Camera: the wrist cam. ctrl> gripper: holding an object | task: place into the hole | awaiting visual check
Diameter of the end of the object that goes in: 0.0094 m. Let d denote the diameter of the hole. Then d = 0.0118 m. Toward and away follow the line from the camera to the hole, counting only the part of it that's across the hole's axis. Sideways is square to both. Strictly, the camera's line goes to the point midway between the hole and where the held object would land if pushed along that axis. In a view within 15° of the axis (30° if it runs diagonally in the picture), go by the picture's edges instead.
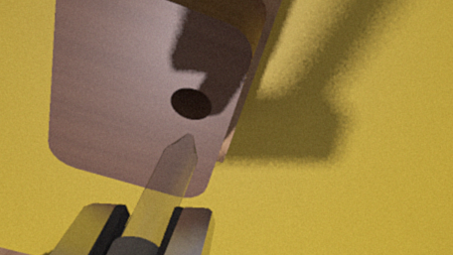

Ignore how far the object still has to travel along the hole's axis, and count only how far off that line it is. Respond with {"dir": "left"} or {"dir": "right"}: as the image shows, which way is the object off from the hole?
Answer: {"dir": "right"}
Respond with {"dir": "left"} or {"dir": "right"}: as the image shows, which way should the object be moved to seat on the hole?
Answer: {"dir": "left"}
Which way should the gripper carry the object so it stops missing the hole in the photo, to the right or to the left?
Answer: It should carry it to the left.
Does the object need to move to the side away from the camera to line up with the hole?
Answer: No
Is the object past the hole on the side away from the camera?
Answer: Yes
